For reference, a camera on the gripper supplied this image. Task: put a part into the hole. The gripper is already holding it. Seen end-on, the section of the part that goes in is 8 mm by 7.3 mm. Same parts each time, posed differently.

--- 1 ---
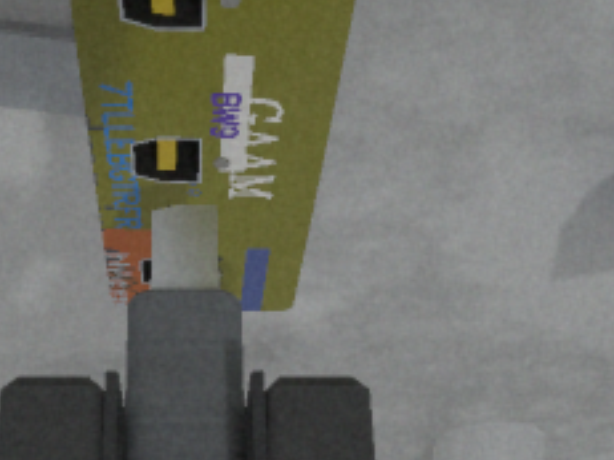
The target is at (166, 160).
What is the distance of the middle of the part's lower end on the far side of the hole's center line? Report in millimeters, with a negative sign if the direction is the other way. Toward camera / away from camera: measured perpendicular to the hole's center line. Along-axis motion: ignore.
-3.0

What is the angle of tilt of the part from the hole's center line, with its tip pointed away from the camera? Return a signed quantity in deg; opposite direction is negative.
0

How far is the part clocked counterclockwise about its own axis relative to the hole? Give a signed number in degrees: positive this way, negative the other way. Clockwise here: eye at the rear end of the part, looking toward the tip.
0

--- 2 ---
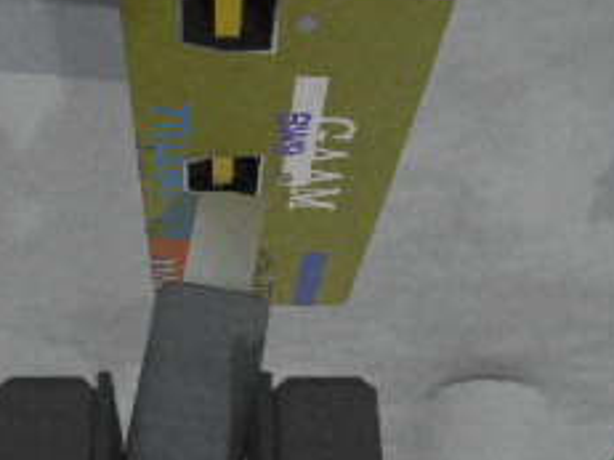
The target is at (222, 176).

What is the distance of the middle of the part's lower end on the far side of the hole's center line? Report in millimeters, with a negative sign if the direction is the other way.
1.1

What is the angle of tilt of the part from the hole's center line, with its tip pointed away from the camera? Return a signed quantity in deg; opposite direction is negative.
-2

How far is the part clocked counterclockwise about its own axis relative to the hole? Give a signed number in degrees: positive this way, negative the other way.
-1

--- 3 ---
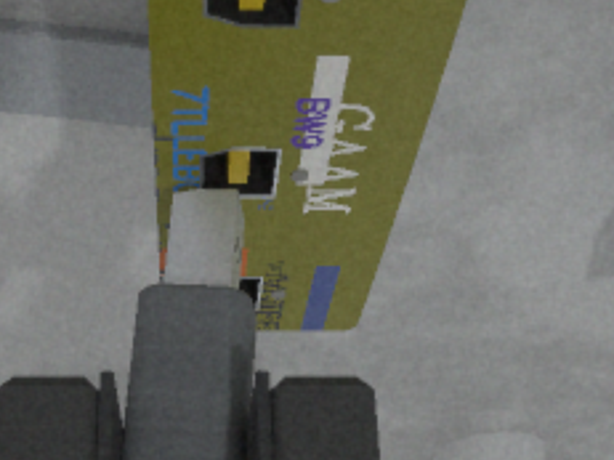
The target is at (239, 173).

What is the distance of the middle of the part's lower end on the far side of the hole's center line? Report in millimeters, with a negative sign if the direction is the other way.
2.1

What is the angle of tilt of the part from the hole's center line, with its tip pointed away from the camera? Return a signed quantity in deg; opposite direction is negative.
-9

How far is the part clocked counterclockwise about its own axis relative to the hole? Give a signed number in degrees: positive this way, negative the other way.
8

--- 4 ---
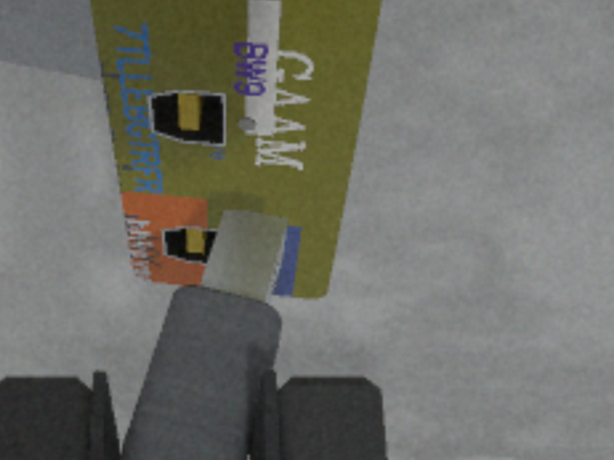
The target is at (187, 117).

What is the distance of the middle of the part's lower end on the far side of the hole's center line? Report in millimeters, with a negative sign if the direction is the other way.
7.1

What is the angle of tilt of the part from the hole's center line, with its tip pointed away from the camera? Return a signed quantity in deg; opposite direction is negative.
0

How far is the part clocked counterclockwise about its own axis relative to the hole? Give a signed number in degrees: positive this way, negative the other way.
-1

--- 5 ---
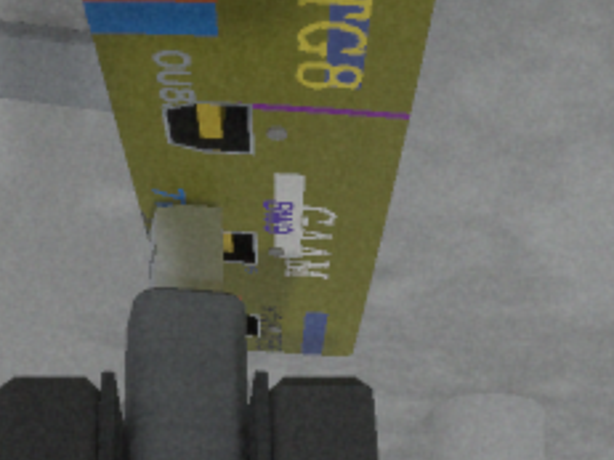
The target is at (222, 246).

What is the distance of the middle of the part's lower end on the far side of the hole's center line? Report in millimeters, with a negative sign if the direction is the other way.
-10.0

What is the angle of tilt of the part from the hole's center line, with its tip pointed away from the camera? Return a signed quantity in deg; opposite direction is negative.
7

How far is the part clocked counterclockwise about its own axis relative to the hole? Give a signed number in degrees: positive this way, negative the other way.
-14
